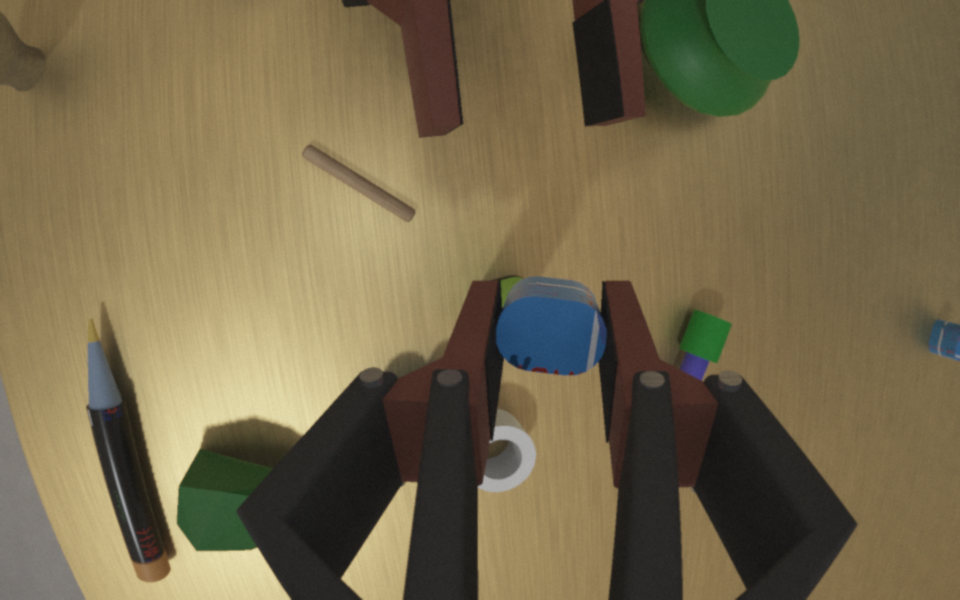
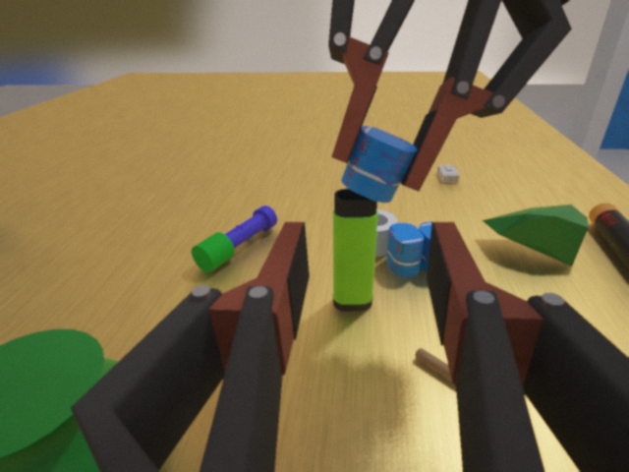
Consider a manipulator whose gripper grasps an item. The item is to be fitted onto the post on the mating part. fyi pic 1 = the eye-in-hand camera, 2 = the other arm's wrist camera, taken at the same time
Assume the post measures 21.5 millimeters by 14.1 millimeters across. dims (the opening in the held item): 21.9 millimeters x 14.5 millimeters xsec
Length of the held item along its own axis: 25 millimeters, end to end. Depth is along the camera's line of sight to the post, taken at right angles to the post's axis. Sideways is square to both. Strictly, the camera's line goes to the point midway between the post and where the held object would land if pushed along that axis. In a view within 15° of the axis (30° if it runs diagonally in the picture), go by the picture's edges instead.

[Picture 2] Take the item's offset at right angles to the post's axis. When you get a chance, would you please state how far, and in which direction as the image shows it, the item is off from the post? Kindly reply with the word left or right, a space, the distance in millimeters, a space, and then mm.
right 4.9 mm
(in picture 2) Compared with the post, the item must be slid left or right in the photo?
Left
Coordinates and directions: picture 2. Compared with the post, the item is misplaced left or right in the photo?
Right
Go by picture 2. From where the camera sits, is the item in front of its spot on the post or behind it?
in front
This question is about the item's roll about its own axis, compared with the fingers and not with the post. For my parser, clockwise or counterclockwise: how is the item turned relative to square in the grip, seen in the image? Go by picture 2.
clockwise
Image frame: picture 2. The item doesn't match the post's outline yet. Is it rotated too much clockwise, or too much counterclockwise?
It's rotated too much clockwise.
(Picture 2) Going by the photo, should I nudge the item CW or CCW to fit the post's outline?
Nudge it 19° CCW.
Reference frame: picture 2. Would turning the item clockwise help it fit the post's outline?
No.
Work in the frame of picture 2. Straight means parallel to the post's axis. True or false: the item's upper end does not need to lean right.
true
